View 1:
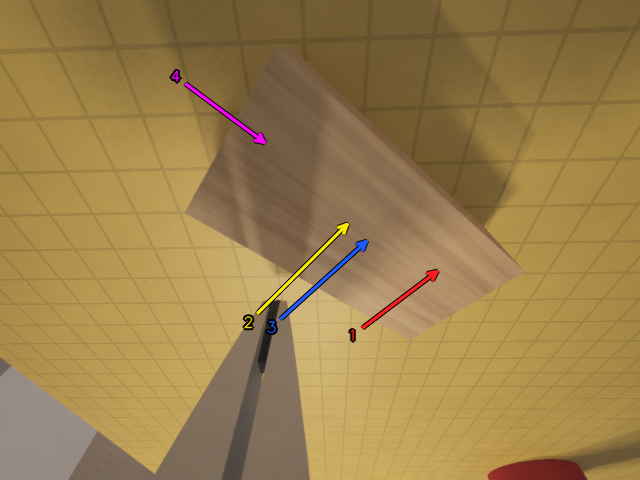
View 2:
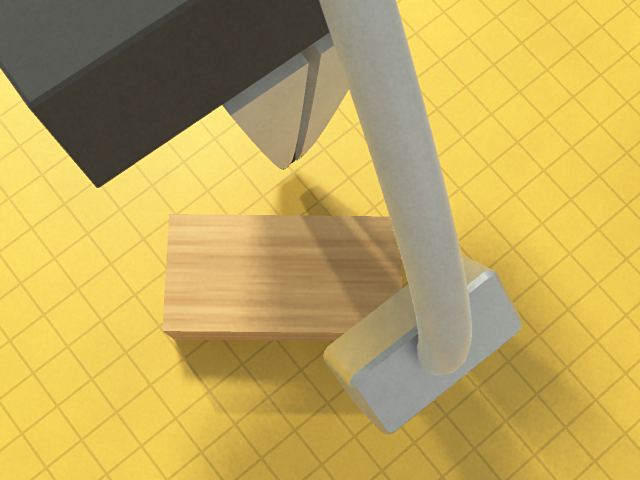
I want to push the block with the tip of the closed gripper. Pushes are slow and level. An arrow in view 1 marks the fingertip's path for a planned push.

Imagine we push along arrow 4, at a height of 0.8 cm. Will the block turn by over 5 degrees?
No

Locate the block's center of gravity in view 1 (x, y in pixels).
(361, 221)
